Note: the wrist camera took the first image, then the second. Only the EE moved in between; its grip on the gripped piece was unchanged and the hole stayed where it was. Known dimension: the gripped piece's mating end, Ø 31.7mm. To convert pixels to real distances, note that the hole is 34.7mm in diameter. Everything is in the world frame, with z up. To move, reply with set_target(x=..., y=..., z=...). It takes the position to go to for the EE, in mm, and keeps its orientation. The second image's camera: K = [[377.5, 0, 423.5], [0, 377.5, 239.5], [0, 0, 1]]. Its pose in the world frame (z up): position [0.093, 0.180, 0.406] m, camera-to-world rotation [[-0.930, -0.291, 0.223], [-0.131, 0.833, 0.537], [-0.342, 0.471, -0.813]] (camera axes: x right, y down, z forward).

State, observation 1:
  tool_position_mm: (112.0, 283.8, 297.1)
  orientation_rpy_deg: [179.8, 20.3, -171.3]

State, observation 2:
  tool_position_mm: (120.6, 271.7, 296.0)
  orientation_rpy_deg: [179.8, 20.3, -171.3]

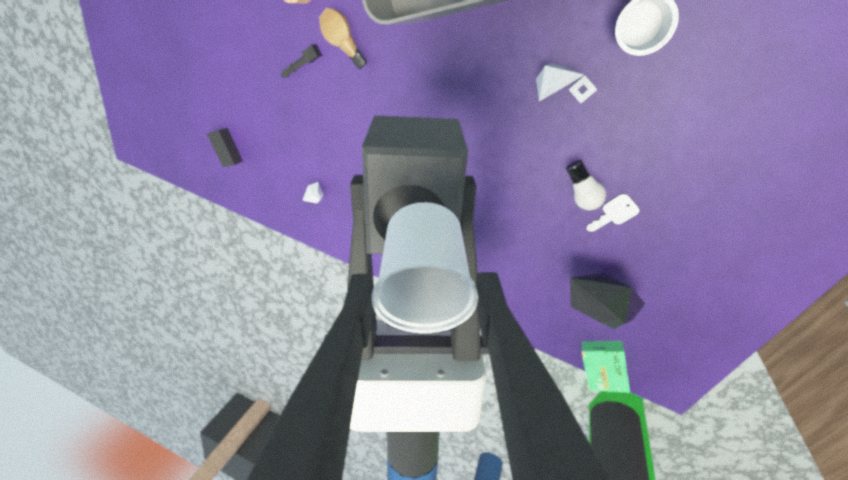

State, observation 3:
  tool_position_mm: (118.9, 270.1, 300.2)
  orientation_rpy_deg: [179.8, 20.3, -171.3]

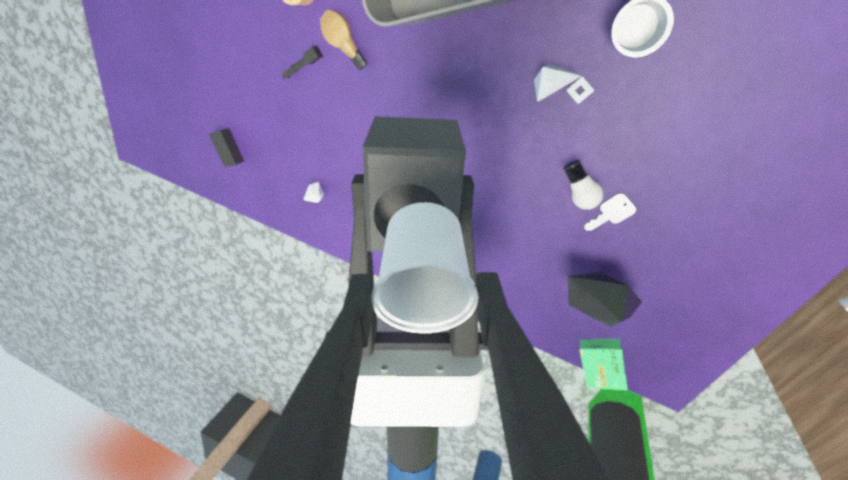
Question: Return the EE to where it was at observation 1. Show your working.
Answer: Now at (118.9, 270.1, 300.2)
Move by (-6.9, 13.7, -3.1)
x: 118.9 - 6.9 = 112.0
y: 270.1 + 13.7 = 283.8
z: 300.2 - 3.1 = 297.1
Answer: set_target(x=112.0, y=283.8, z=297.1)

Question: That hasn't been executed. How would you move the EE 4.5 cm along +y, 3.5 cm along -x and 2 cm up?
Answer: set_target(x=83.9, y=315.1, z=320.2)
